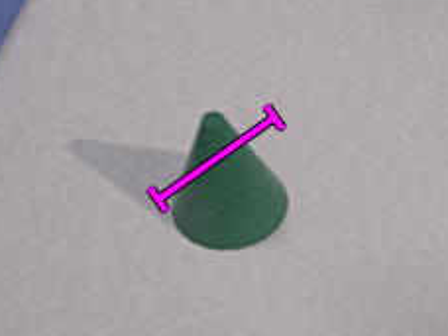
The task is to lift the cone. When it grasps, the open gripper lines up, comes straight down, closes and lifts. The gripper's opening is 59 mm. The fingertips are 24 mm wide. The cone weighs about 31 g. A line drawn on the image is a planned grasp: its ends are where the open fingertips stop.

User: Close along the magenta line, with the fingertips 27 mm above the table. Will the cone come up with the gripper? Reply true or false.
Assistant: true
